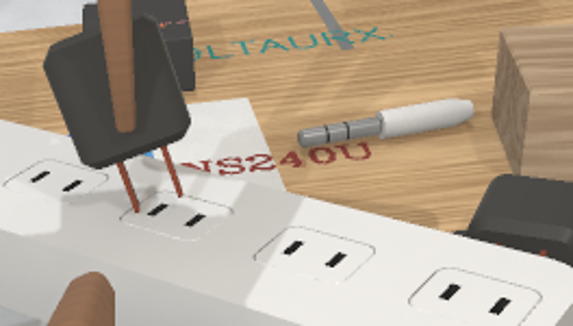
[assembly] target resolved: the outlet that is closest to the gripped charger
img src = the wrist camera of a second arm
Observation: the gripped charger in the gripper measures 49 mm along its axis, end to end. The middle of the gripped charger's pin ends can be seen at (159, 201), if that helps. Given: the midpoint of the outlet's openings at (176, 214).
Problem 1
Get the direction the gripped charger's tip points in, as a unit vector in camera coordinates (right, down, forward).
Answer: [0.34, 0.83, 0.44]

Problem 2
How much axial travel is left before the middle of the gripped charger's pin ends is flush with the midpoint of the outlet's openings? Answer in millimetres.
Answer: 2 mm

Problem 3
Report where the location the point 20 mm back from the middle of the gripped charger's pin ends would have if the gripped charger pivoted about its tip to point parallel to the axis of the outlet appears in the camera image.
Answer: (153, 134)

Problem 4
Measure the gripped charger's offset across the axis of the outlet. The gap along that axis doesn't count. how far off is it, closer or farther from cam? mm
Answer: farther, 4 mm

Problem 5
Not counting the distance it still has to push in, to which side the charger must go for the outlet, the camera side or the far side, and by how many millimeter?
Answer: To the camera side, 4 mm.

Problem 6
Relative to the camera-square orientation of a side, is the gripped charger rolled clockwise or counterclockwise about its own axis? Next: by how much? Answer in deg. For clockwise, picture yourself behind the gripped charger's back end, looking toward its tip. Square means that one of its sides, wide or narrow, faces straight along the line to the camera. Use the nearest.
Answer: 4° clockwise

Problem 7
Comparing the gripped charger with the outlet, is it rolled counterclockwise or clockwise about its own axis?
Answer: counterclockwise

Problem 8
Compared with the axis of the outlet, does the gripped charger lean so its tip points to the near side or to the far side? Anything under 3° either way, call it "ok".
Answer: near side

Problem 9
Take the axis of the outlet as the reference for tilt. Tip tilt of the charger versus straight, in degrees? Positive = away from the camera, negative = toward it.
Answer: -9°

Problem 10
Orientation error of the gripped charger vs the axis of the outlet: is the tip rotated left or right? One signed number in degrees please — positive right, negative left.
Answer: 15

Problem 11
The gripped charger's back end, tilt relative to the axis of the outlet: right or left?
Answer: left
